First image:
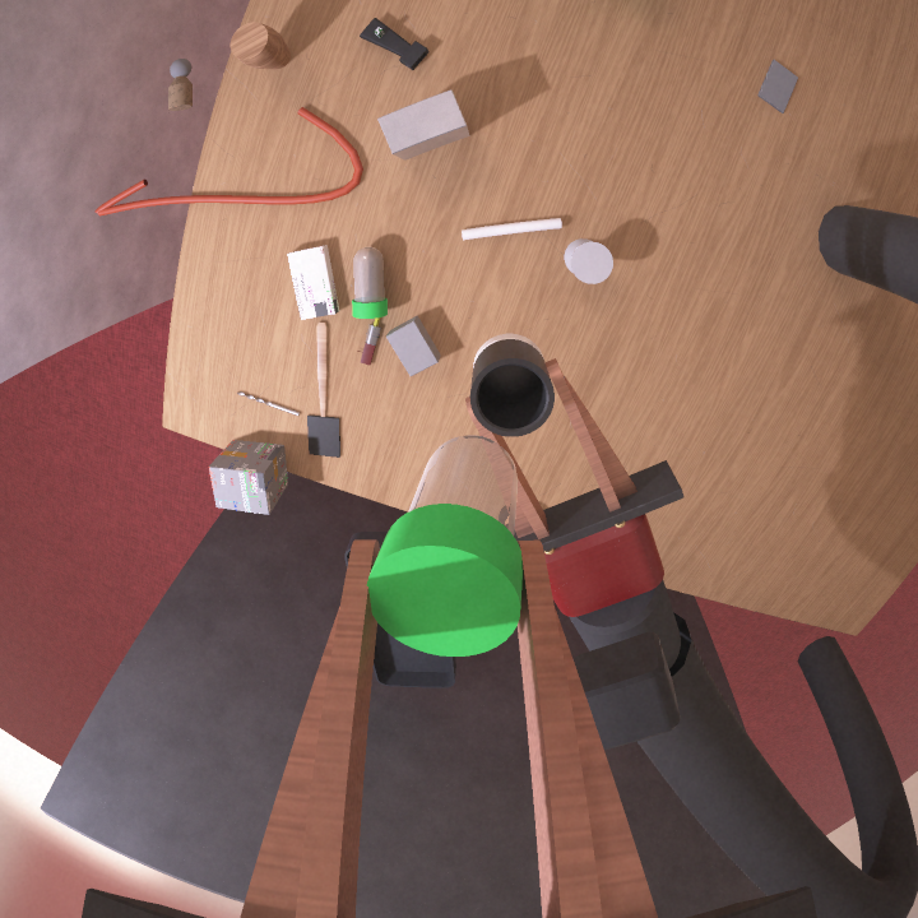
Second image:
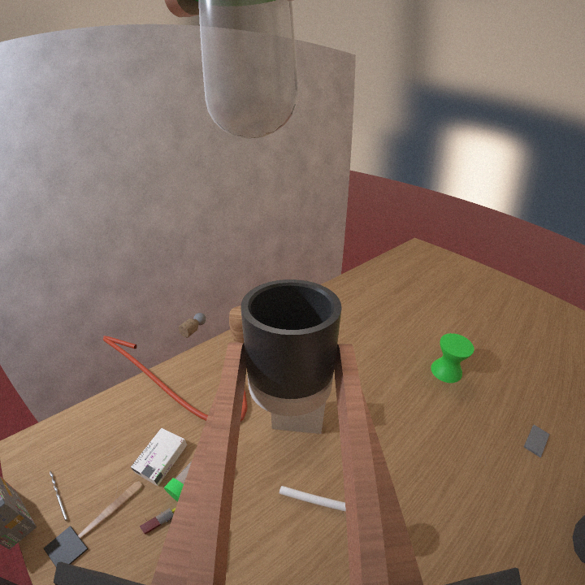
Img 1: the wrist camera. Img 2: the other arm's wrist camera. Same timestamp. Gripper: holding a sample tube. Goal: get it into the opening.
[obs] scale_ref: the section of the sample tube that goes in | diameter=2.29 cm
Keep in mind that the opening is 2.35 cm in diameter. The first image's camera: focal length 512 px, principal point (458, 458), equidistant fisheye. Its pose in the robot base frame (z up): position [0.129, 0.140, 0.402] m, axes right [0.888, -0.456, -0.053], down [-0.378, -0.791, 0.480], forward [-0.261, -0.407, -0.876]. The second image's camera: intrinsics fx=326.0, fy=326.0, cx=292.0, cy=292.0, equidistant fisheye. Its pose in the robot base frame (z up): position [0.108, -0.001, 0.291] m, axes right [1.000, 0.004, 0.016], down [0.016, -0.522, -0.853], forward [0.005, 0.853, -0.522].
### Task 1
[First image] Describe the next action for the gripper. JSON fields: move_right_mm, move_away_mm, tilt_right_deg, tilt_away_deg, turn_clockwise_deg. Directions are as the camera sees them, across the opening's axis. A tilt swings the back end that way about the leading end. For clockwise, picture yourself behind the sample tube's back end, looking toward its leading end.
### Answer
{"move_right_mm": 11.1, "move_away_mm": 1.0, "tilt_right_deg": 5, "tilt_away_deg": 0, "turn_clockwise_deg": 0}
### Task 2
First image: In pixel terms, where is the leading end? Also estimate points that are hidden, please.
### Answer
(475, 459)
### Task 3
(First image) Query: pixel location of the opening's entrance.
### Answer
(512, 398)
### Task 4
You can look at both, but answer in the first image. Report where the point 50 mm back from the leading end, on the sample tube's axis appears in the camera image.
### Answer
(445, 591)
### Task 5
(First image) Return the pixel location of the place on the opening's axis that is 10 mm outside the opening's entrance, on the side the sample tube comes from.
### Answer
(513, 410)
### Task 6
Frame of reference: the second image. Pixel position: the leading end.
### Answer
(254, 137)
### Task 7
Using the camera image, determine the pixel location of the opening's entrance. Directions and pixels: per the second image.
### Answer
(291, 303)
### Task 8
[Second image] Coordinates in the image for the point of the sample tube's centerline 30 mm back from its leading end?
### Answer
(246, 26)
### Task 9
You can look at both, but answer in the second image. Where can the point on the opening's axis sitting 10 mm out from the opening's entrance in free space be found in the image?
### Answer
(291, 272)
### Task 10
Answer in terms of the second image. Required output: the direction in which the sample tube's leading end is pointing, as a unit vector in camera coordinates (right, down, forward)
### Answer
[0.06, 0.87, 0.49]
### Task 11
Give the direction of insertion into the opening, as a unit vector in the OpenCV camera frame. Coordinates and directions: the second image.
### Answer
[-0.01, 0.86, 0.51]
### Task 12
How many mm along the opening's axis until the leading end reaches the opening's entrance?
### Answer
45.5 mm
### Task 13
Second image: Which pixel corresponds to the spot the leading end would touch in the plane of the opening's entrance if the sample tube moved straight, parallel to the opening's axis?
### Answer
(259, 293)
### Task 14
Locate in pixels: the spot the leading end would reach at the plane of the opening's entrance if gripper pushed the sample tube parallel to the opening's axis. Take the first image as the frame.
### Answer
(479, 396)
